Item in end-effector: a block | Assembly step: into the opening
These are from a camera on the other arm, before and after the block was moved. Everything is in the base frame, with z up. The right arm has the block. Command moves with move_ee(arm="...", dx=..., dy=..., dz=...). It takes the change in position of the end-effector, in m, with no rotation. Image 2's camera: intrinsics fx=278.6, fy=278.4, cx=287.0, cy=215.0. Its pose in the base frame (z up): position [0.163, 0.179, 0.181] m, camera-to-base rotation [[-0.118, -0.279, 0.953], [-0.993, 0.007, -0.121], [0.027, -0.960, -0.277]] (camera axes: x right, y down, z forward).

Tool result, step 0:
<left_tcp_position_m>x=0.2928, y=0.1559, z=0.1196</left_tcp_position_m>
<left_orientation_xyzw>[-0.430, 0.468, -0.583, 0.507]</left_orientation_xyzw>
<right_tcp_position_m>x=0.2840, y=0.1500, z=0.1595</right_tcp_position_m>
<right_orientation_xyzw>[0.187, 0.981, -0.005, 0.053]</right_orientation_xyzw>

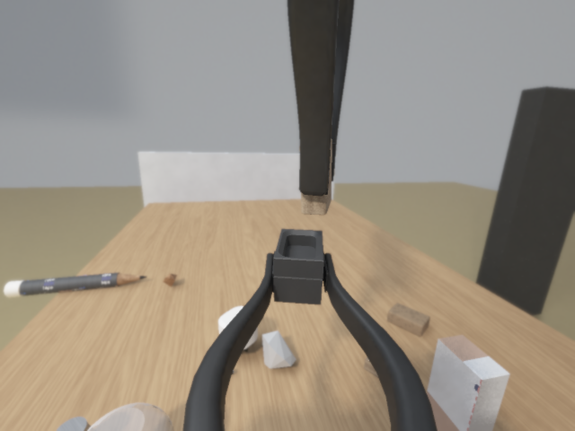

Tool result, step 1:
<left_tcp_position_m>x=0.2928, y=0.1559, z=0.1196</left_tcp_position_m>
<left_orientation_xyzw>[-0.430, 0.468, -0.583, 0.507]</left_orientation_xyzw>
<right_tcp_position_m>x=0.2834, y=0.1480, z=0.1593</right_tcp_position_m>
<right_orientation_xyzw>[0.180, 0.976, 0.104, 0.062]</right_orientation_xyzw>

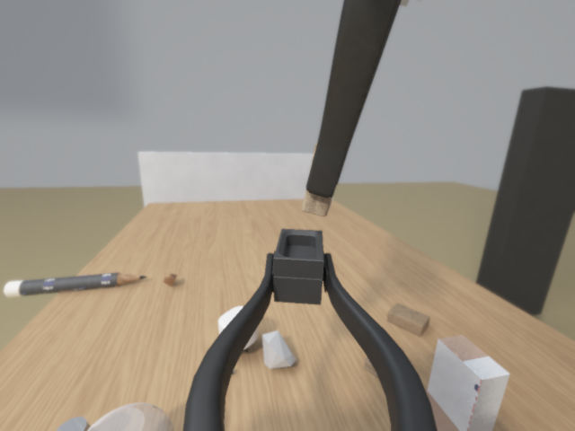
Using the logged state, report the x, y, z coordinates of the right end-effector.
x=0.2834, y=0.1480, z=0.1593

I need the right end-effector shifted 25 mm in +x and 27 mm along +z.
move_ee(arm="right", dx=0.0250, dy=0.0000, dz=0.0270)

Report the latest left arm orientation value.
[-0.430, 0.468, -0.583, 0.507]
